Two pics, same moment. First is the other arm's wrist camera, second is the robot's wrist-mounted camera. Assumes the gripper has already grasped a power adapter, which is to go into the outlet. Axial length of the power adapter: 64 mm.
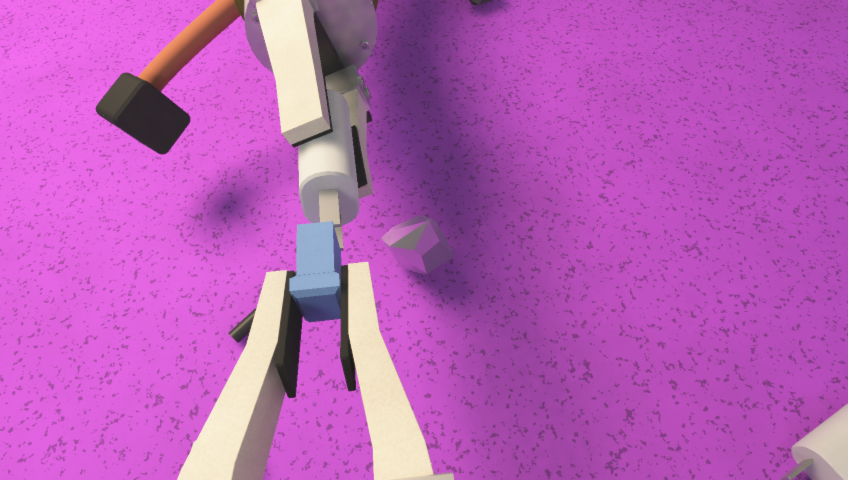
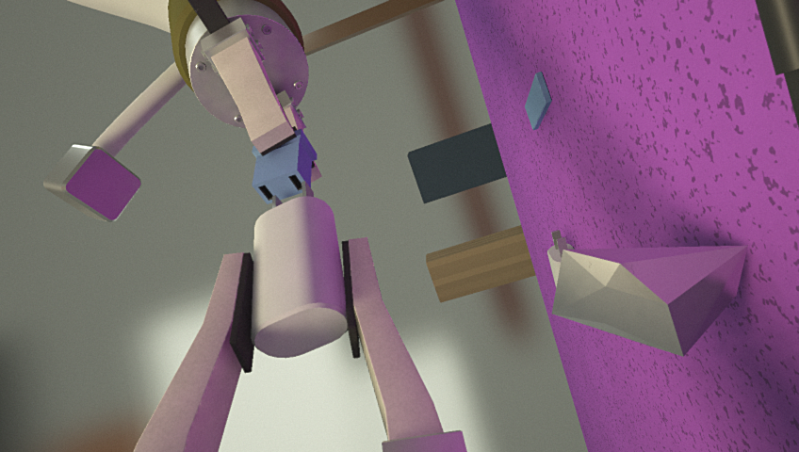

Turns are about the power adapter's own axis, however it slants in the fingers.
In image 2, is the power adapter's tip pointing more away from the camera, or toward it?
away
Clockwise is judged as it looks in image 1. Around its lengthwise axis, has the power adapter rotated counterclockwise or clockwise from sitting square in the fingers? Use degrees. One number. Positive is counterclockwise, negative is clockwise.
-20.6
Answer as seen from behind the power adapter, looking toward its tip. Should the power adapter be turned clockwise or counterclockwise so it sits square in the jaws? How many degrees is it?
clockwise, 20.6 degrees
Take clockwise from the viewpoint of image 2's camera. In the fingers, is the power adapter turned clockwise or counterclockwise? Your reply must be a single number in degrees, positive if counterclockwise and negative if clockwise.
+20.6
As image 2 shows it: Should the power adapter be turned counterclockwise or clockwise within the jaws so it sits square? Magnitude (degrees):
clockwise, 20.6 degrees
